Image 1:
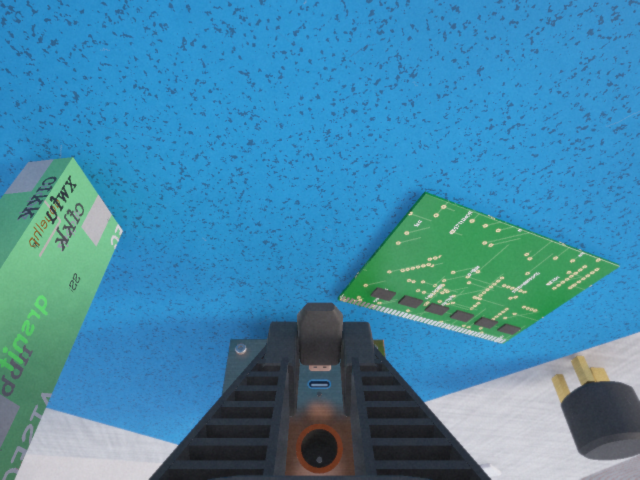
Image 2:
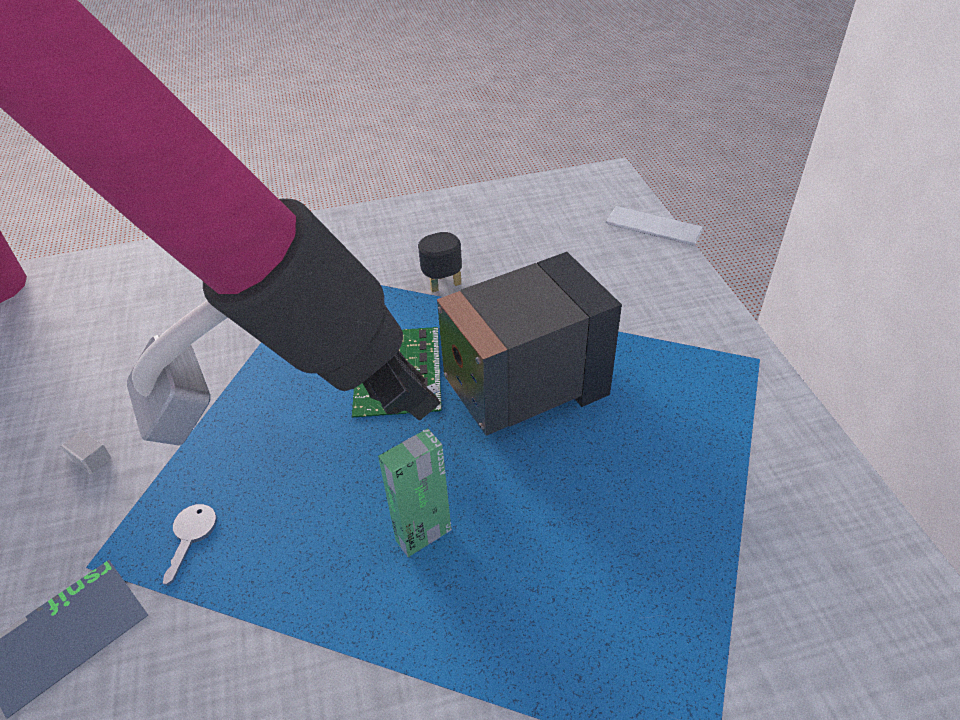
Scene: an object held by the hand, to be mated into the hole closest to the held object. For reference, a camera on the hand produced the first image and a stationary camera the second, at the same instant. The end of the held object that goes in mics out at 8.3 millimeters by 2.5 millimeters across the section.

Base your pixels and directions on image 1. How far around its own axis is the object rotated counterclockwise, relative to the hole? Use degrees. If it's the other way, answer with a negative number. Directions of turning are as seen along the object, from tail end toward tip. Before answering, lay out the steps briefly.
Across its tip, its midline runs from [309, 368] to [330, 368]
Matched to the hole, that would run from [309, 368] to [330, 368]
So it's rolled about 0°
So: 0

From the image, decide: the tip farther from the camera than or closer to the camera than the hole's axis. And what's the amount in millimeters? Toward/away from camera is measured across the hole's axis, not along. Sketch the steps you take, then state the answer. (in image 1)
Image 1: tip at [320, 368], hole at [319, 384]
Image 2: tip at [437, 387], hole at [459, 380]
Let g be the gap along the axis, d the offset away from image 1's camera, and s the offset to the right in image 1
s ≈ 0.2 mm
In image 1 it looks 5.8 mm out along the axis: 0.41 g + 0.91 d = 5.8
In image 2 it looks 16.6 mm out along the axis: 0.96 g + 0.21 d + 0.18 s = 16.6
Solving: g = 17.6 mm, d = -1.6 mm
So: Closer, 1.6 mm

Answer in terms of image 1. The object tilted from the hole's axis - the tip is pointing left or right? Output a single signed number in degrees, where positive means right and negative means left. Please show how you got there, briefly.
Tip at [320, 368]
30 mm back along its center line: [320, 326]
If it were straight, that would be at [320, 326]
The difference has a component of 0.7 px left
At about 3.03 px/mm, that's 0.7 / 3.03 = 0.2 mm
Its tail end leans asin(0.2 / 30) = 0° that way
So: 0
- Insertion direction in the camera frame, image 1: [-0.01, 0.68, 0.73]
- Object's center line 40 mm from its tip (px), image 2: [385, 408]
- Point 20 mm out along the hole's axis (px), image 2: [434, 390]
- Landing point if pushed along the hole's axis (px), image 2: [459, 378]
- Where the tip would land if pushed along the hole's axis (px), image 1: [319, 388]

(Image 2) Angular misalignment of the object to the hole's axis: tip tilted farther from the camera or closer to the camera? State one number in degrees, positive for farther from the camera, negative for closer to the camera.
0
